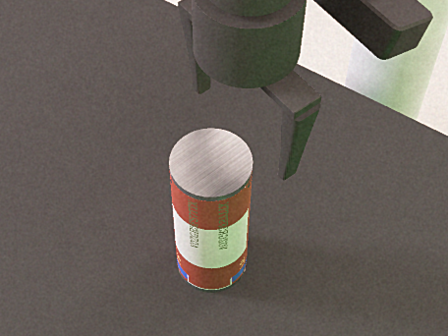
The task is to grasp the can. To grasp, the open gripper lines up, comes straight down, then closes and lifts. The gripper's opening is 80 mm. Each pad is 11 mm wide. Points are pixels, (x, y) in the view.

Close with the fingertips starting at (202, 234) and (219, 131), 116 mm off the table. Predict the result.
It's held firmly, and lifts cleanly.
